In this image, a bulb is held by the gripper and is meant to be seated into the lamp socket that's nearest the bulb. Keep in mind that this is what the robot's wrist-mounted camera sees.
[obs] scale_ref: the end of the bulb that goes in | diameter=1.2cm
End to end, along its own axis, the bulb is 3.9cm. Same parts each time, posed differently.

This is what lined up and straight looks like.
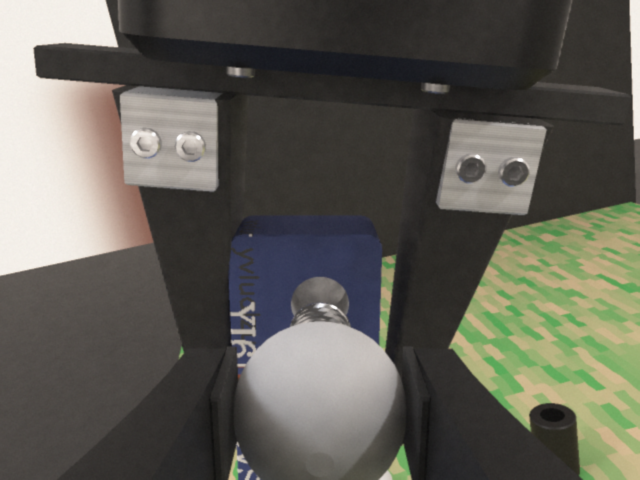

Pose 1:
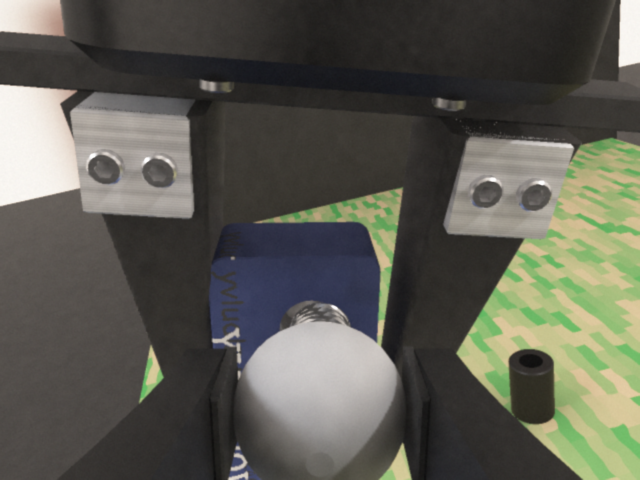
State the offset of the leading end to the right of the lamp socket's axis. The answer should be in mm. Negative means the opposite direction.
1.6
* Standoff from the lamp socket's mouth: 1.4 mm

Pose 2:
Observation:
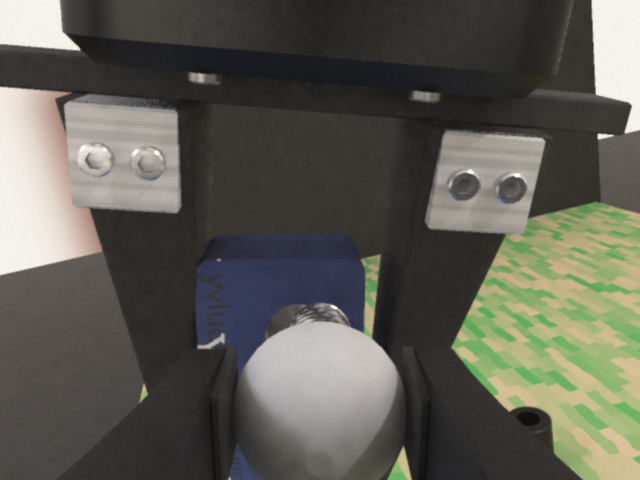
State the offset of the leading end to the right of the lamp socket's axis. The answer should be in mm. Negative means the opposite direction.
4.4
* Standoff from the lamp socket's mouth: 1.0 mm

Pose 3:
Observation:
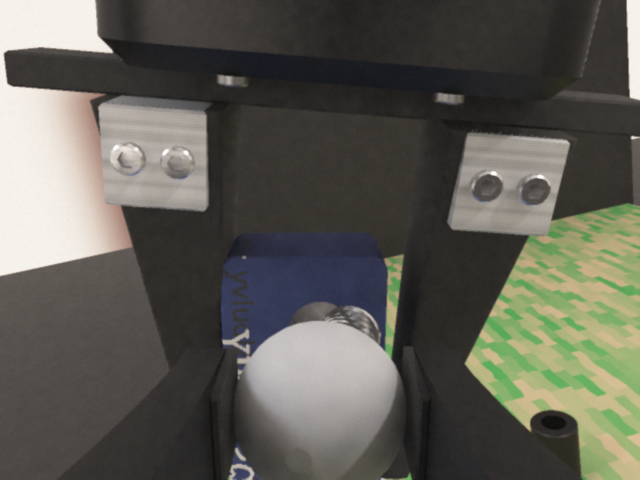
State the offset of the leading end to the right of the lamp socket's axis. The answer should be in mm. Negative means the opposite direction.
5.7
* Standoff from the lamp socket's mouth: 3.3 mm
